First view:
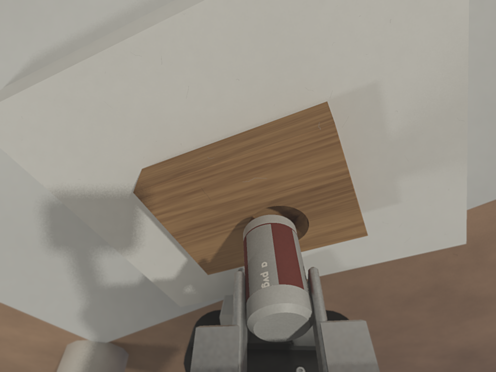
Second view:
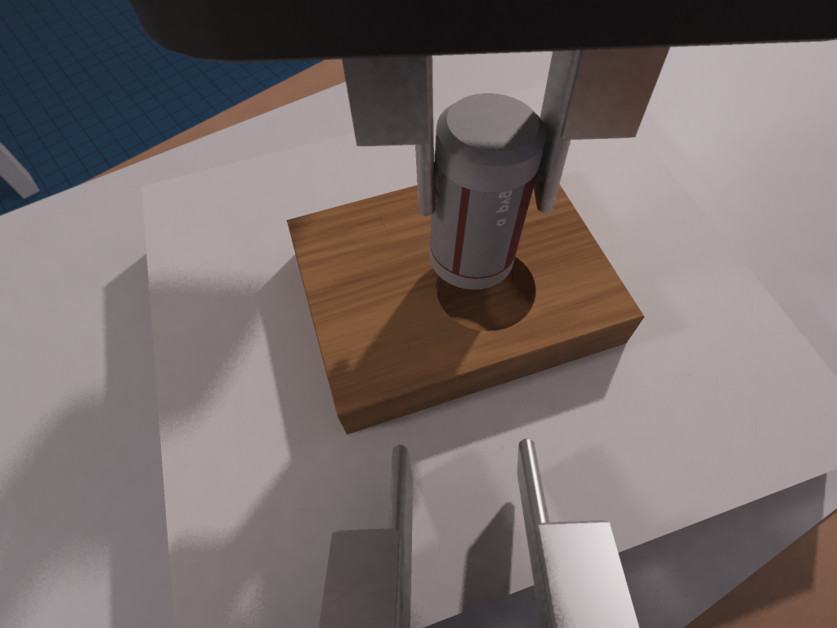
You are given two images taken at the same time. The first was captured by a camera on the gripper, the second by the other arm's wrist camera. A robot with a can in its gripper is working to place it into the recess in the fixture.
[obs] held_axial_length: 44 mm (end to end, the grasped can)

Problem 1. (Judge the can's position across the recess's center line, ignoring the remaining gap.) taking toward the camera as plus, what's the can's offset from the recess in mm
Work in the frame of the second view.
-4.3 mm
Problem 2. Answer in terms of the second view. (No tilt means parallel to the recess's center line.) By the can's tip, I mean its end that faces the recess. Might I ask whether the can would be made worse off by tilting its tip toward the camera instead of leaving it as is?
Yes
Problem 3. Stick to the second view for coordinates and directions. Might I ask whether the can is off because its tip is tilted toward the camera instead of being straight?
Yes
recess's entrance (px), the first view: (278,226)
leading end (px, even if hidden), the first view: (269,230)
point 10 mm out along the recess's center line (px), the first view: (279,244)
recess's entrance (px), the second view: (485,287)
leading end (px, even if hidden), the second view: (470,260)
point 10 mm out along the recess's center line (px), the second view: (488,266)
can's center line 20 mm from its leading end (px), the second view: (479,207)
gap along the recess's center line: 6.1 mm
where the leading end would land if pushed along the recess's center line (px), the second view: (469,273)
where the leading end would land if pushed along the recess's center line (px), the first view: (268,220)
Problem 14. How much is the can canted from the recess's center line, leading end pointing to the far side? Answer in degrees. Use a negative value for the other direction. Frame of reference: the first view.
3
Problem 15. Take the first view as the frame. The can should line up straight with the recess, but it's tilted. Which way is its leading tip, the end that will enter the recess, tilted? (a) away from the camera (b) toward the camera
a
